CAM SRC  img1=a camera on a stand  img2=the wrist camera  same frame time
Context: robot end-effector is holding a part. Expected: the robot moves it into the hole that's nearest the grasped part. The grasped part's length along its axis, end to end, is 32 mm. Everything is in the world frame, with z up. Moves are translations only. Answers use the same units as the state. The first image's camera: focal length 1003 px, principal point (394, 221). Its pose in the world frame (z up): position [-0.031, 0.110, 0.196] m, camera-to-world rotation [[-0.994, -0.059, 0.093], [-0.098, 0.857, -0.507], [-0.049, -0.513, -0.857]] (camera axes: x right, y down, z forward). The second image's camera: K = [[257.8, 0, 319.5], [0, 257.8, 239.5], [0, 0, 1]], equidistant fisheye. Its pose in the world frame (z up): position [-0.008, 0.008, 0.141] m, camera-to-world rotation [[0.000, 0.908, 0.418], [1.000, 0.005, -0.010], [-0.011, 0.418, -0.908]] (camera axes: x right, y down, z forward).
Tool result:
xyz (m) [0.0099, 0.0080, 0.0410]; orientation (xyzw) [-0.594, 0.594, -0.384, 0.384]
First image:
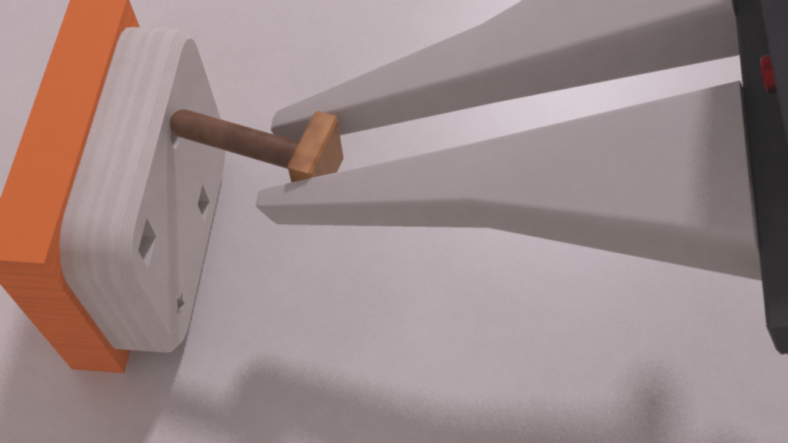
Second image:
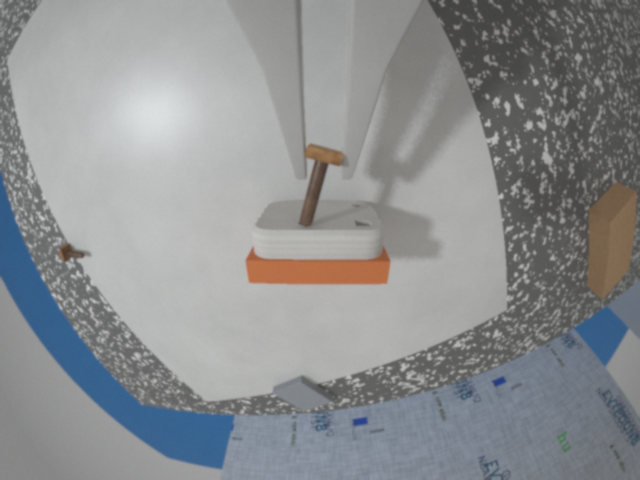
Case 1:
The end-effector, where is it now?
[0.0099, 0.0080, 0.0410]
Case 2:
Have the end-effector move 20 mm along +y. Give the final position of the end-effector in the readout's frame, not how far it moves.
[0.0099, 0.0280, 0.0410]
